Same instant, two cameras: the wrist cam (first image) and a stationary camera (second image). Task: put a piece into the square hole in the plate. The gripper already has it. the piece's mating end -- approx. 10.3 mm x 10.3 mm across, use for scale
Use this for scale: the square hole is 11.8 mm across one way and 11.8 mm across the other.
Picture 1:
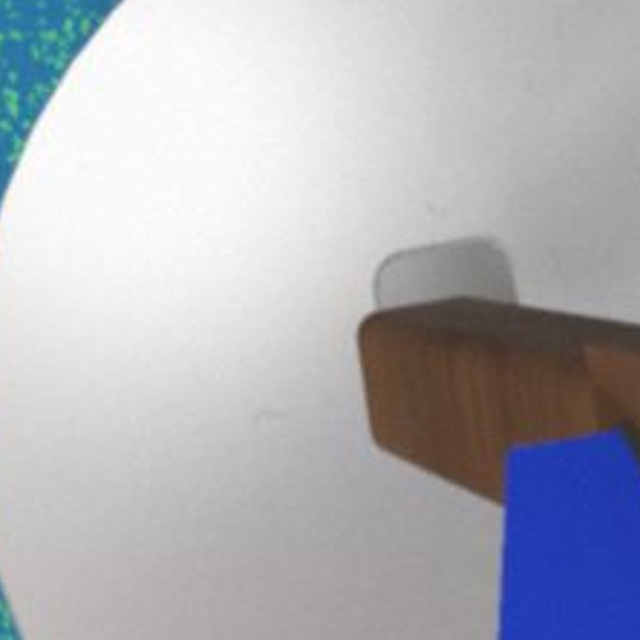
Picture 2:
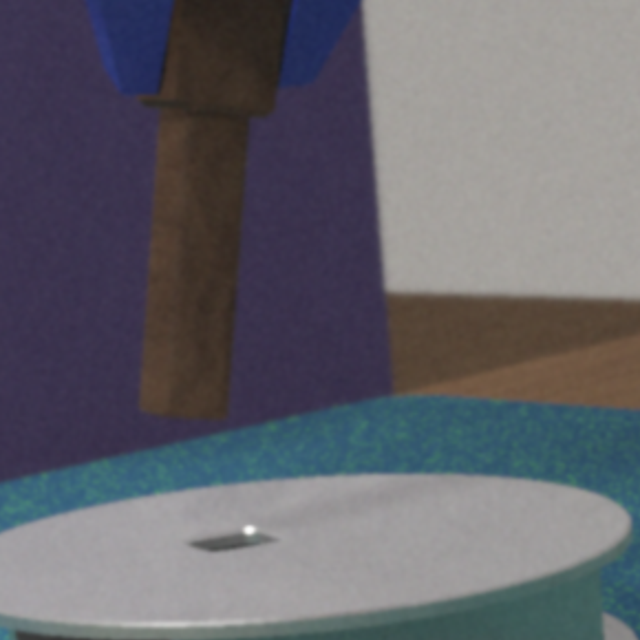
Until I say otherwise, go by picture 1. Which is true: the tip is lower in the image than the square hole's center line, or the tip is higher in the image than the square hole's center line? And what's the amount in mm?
1.9 mm lower
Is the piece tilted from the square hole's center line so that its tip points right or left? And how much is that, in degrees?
10° left
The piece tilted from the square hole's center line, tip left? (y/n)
yes
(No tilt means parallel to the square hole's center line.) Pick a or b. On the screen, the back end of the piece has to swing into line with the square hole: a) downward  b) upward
a
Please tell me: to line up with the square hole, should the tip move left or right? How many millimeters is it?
6.0 mm right
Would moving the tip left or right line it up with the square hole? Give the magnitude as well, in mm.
6.0 mm right
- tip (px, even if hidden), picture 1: [426, 373]
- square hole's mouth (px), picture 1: [454, 317]
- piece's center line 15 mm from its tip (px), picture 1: [508, 398]
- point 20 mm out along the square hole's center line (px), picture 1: [509, 348]
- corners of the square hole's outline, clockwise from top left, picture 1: [373, 262], [506, 235], [535, 372], [401, 400]
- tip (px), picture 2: [183, 415]
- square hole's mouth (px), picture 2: [233, 539]
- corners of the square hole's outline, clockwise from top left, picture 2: [178, 540], [253, 526], [289, 538], [213, 552]
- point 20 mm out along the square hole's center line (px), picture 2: [220, 401]
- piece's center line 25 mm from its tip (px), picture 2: [196, 236]
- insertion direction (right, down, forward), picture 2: [0.05, 0.97, 0.23]
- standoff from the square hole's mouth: 18.9 mm
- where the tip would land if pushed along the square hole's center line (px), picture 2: [196, 547]
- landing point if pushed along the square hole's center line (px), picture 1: [385, 340]
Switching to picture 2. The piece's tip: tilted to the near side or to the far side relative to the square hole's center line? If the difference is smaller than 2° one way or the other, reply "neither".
near side
